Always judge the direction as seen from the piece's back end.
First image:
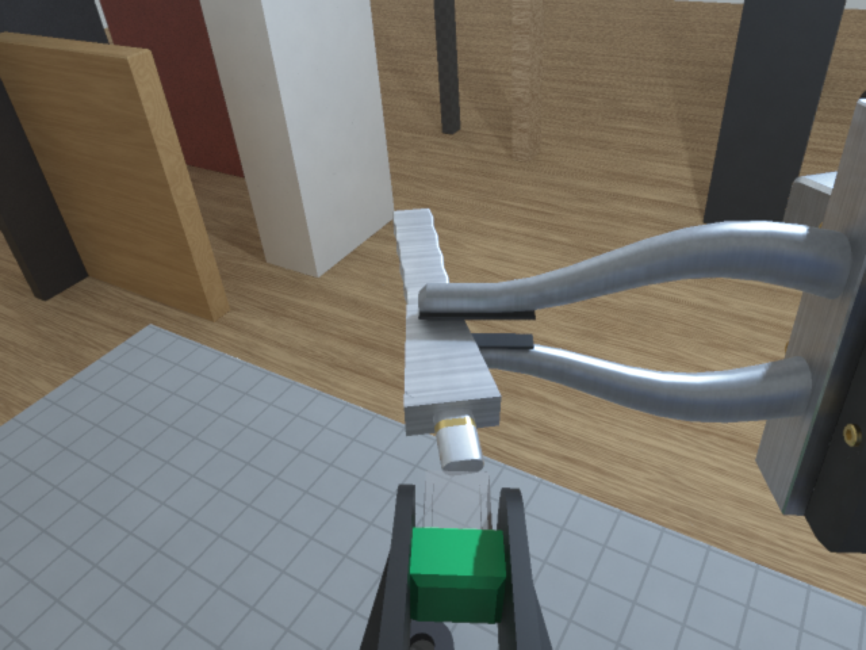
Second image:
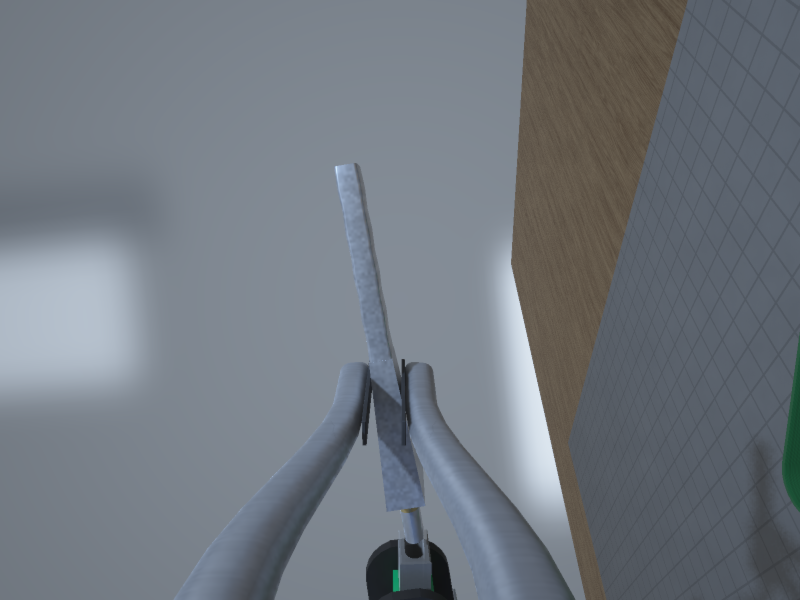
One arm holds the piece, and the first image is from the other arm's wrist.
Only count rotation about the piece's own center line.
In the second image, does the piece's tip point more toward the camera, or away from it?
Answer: away
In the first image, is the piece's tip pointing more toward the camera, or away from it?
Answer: toward
